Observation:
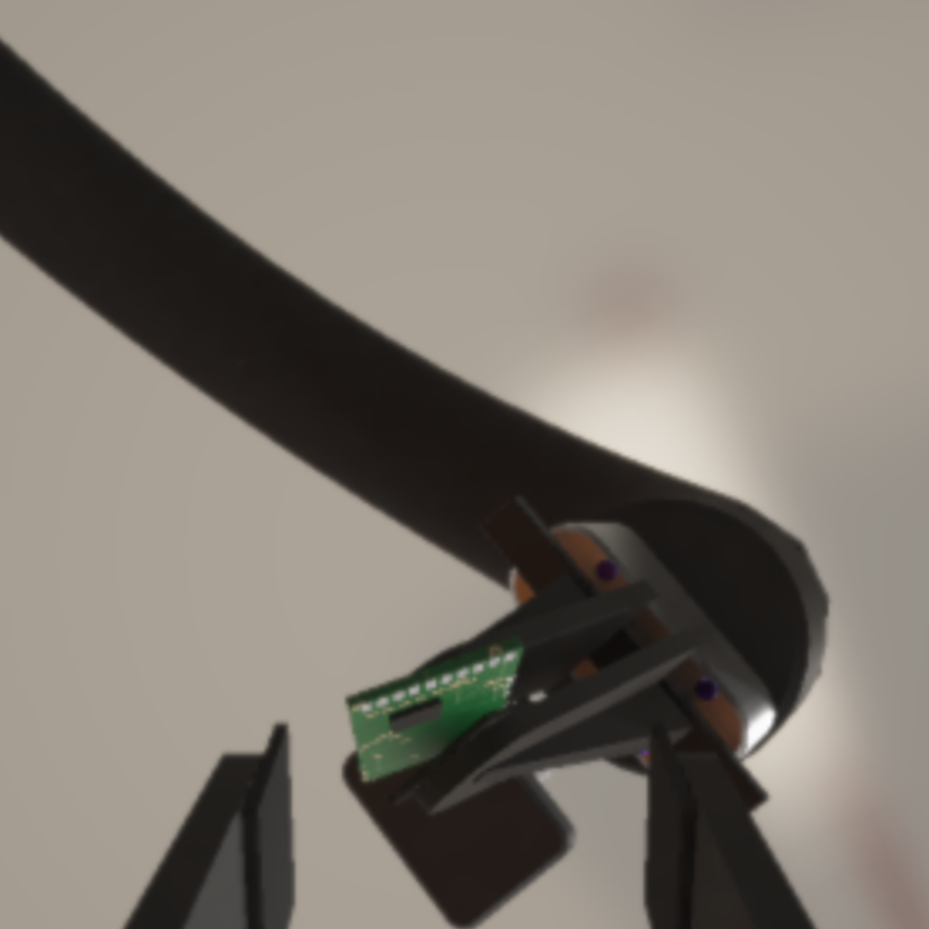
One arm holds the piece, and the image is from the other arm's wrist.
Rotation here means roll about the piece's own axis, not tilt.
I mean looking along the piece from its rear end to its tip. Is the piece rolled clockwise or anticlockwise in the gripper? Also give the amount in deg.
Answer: anticlockwise, 17 degrees
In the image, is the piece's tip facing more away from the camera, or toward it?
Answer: toward
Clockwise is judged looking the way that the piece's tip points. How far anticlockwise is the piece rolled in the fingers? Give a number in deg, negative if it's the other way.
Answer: 17
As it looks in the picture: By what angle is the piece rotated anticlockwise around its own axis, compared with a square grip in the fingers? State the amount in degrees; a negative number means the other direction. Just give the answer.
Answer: -17
